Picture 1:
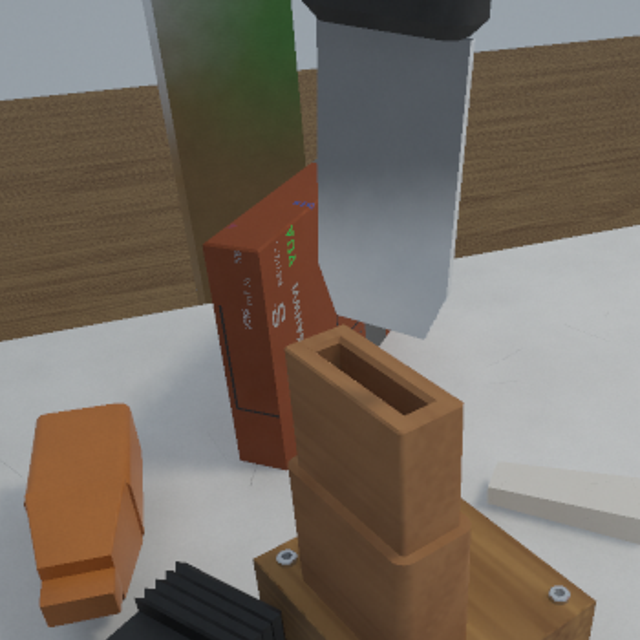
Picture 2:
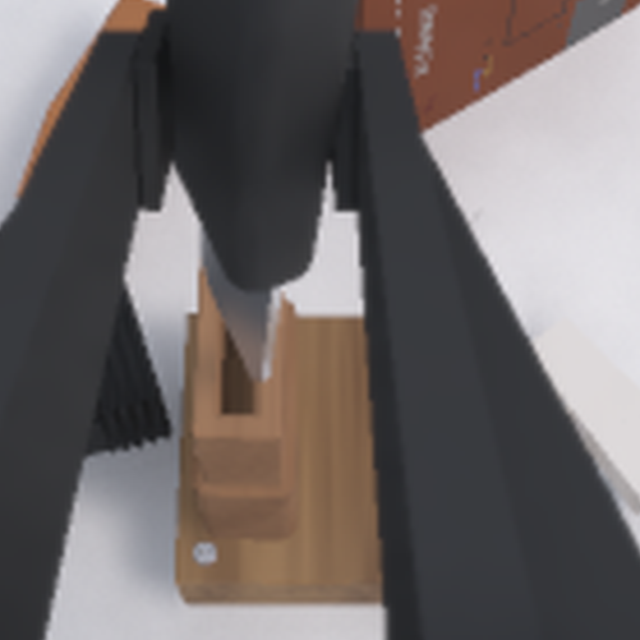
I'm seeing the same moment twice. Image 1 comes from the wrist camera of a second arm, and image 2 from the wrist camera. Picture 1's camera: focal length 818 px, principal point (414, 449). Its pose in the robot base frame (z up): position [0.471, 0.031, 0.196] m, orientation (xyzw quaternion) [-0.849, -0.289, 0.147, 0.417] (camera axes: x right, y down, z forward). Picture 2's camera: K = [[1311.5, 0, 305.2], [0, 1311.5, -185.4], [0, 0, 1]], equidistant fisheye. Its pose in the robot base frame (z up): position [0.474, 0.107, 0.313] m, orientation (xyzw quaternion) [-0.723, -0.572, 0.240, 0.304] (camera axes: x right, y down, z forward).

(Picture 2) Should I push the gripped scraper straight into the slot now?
Not yet. Tilt the gripped scraper's top 3.5 degrees left and 2.3 degrees away from the camera, pivoting on its tip. Roll it 25.3 degrees clockwise, as seen from its top. Move the gripped scraper 3.9 mm away from the camera. Then slide it straight in.
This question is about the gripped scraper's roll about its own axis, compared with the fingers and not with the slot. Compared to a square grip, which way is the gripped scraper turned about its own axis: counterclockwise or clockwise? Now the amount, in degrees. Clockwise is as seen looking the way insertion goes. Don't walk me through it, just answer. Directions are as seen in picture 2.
25.3 degrees counterclockwise
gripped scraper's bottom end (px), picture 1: (380, 326)
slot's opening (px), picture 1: (369, 372)
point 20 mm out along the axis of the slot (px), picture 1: (363, 258)
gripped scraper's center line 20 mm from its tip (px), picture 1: (386, 197)
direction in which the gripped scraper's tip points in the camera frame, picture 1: [-0.06, 0.80, 0.59]
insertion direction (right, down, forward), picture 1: [0.01, 0.79, 0.61]
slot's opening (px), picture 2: (238, 337)
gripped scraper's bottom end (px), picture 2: (233, 334)
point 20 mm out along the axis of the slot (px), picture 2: (232, 282)
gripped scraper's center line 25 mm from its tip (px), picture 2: (236, 265)
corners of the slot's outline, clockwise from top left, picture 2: (225, 265), (256, 266), (253, 412), (219, 411)
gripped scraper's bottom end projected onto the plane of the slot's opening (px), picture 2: (236, 360)
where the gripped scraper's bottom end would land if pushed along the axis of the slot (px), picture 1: (382, 383)
